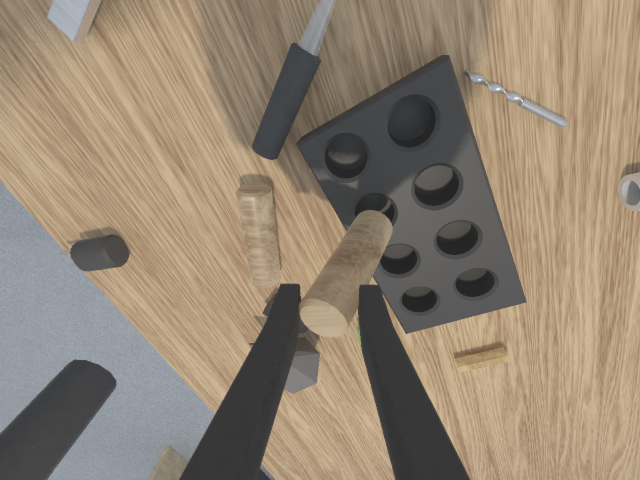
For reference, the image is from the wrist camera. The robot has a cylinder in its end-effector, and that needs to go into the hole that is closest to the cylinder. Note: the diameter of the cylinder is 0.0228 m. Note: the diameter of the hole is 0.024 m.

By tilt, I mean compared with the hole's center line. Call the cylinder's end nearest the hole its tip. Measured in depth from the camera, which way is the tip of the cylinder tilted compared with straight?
Toward the camera
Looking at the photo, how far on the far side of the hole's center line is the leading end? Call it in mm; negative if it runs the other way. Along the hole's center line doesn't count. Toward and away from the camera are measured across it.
2
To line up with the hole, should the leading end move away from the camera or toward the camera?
toward
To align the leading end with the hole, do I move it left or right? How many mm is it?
0 mm
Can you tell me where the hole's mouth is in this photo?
(374, 214)
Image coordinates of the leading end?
(374, 225)
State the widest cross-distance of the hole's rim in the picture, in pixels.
40 px
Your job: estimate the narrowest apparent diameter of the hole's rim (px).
35 px
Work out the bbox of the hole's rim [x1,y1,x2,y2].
[354, 196, 394, 231]
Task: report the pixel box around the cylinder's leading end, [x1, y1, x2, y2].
[358, 211, 390, 238]
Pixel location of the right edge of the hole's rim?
(394, 213)
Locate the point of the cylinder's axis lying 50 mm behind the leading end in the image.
(342, 281)
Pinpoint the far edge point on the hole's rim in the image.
(374, 231)
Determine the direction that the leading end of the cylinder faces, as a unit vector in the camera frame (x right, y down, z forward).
[0.42, -0.58, 0.70]
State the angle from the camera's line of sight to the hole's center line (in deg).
26.0 degrees
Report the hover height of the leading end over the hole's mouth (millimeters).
9 mm
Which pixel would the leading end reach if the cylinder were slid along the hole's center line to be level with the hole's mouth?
(374, 218)
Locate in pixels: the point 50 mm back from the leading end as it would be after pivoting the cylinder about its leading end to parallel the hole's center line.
(375, 277)
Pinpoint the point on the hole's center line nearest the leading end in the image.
(374, 221)
